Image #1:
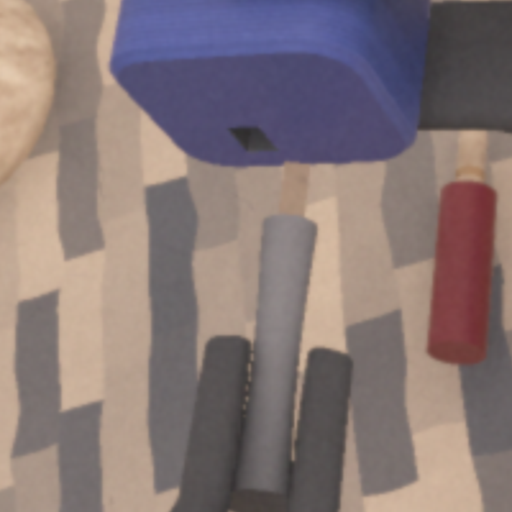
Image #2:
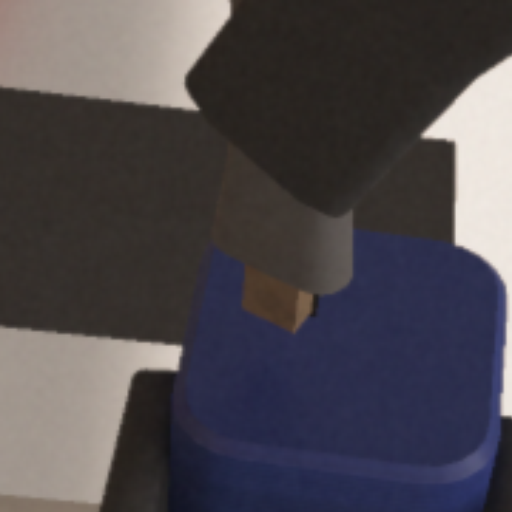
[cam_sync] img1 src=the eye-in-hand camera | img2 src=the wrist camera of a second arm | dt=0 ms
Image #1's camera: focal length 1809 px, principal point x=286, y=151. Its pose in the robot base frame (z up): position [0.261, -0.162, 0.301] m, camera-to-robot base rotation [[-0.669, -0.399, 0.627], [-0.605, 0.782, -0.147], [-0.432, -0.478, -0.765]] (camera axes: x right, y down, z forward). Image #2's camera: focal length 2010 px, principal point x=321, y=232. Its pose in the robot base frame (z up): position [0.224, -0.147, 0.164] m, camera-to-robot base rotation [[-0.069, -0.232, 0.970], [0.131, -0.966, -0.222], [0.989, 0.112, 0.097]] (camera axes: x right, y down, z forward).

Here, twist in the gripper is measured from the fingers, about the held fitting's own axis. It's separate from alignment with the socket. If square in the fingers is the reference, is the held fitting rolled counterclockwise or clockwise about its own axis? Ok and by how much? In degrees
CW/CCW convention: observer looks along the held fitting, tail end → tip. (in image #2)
0°
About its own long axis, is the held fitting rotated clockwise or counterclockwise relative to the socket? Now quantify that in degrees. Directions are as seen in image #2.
Clockwise, 23°
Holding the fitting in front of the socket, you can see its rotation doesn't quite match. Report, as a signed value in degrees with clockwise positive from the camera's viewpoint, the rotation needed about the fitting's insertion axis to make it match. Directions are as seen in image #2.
-23 degrees
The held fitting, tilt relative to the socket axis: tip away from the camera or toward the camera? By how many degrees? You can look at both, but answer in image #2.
Away, 1°
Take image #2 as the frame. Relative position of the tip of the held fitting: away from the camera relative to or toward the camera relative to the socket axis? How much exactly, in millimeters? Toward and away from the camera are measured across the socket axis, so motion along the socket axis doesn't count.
Toward, 5 mm
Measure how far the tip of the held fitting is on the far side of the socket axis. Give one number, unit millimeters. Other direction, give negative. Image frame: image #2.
-5
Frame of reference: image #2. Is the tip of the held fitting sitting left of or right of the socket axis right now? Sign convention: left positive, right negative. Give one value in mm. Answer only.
0
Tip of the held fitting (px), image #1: x=296, y=172
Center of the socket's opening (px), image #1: x=252, y=139
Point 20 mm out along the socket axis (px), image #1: x=221, y=346
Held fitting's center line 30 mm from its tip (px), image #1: x=259, y=500
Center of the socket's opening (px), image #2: x=284, y=296
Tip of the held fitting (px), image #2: x=276, y=311
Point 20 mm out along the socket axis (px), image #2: x=304, y=95
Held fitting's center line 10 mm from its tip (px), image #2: x=285, y=215
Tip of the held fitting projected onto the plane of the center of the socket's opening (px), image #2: x=273, y=342
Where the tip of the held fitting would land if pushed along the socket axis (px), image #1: x=300, y=138
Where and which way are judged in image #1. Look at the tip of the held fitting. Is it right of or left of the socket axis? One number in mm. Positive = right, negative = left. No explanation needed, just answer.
4
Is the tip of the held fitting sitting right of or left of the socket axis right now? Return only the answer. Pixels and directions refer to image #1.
Right
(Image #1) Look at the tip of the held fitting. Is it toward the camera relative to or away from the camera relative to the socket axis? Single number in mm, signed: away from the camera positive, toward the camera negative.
-2
